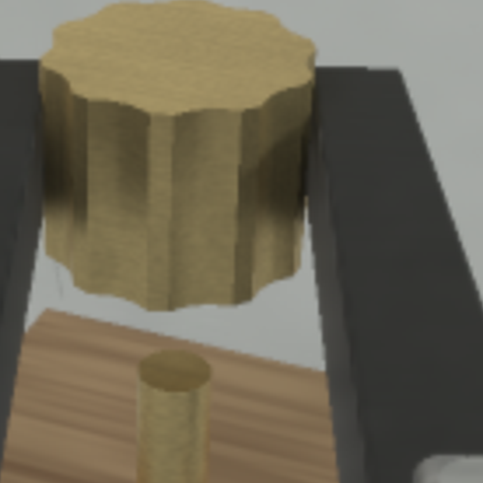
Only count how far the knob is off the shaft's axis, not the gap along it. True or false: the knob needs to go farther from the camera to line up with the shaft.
False
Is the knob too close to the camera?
No.
